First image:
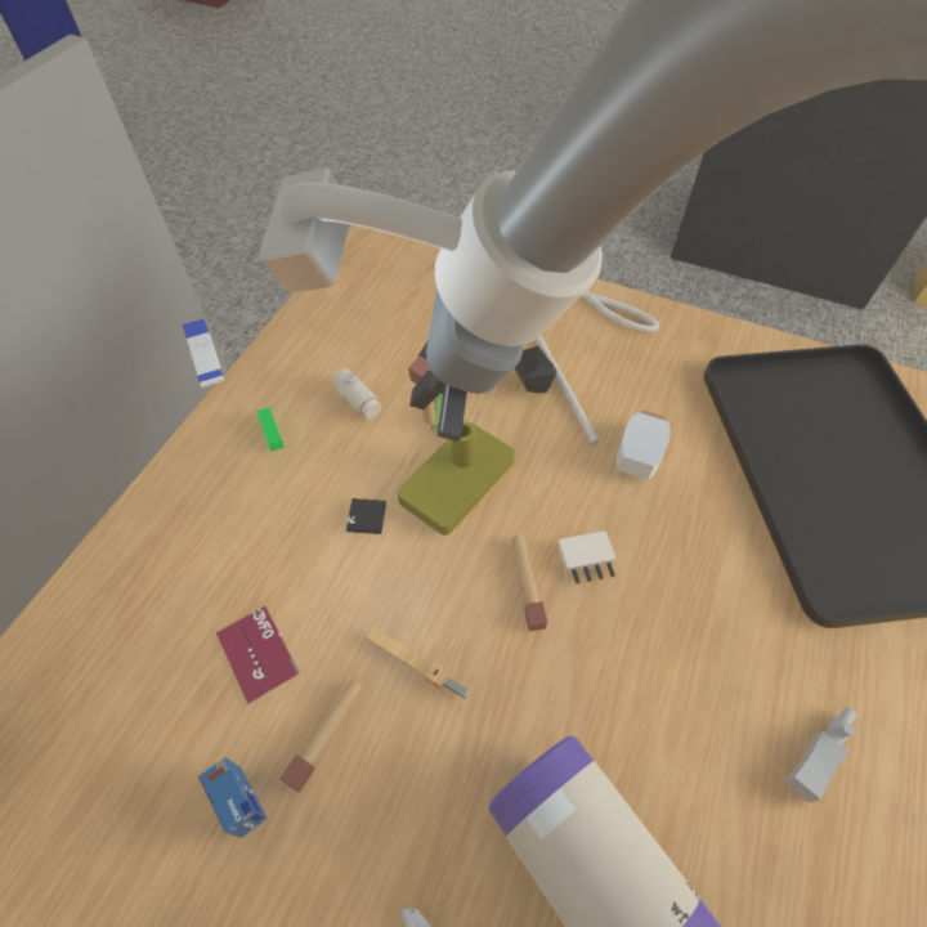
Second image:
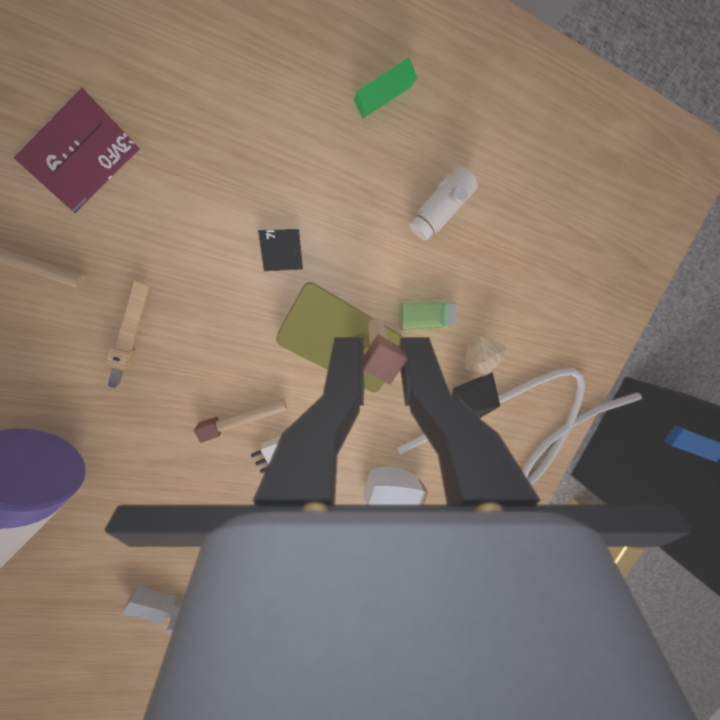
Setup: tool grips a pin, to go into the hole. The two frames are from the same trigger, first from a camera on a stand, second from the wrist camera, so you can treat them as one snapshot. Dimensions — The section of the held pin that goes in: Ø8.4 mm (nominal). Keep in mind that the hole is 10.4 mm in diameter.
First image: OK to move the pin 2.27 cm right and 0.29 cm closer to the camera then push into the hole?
Not yet. Swing the pin's back end 9.8° farther from the camera, pivoting on its tip. Then make that move, and slide it straight in.

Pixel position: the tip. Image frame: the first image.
(429, 418)

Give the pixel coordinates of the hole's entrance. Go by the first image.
(463, 430)

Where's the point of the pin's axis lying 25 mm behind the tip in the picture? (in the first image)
(426, 399)

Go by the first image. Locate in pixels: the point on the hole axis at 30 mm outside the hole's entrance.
(463, 402)

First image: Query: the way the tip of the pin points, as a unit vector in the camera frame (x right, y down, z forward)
[0.02, 0.41, 0.91]

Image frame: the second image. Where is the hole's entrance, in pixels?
(372, 360)

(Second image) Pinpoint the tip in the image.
(375, 326)

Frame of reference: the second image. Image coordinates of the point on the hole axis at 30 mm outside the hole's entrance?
(384, 379)

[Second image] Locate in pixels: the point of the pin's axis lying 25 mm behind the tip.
(378, 337)

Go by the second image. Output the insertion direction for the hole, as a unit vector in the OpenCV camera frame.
[-0.17, -0.31, 0.93]

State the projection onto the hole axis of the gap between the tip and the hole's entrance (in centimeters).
1.11

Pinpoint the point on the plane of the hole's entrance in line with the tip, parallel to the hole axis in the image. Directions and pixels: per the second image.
(371, 321)

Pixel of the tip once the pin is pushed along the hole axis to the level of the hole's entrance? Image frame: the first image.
(429, 428)
